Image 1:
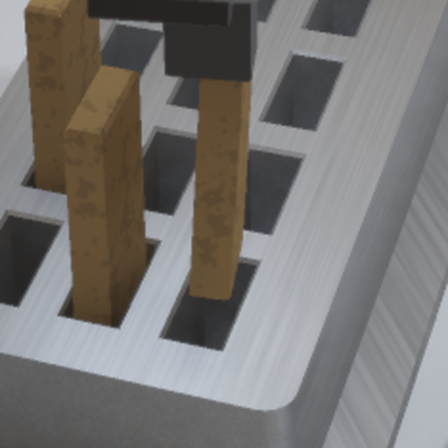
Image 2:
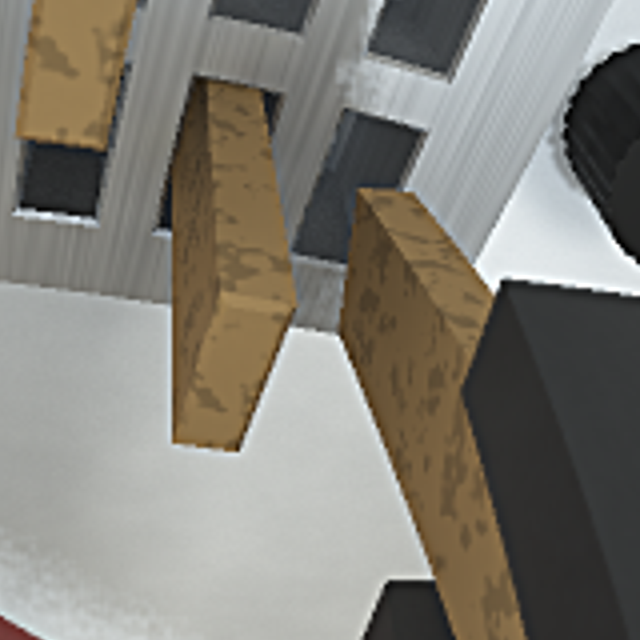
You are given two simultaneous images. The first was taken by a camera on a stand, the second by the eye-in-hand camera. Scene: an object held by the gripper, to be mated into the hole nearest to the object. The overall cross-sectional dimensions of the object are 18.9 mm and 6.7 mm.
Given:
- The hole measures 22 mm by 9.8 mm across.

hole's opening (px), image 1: (210, 298)
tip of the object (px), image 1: (216, 272)
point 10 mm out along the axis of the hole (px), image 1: (210, 253)
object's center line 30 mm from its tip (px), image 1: (225, 108)
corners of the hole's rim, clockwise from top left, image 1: (202, 251), (257, 262), (220, 348), (163, 336)
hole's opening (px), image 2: (355, 196)
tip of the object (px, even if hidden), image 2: (373, 261)
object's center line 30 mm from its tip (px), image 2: (445, 390)
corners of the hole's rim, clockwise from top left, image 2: (346, 113), (423, 133), (362, 271), (292, 256)
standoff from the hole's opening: 9.1 mm
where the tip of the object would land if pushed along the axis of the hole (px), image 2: (361, 219)
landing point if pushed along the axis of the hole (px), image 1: (216, 313)
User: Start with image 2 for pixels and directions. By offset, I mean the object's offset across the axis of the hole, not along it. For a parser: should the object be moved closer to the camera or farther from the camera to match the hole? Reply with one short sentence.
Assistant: It should be moved closer to the camera.
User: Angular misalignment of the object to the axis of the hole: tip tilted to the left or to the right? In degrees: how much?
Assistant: left, 7°
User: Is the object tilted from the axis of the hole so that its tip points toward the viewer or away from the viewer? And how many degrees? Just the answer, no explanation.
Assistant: away, 11°
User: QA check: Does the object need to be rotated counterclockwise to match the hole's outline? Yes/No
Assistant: No
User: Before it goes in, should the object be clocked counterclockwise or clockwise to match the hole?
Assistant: clockwise
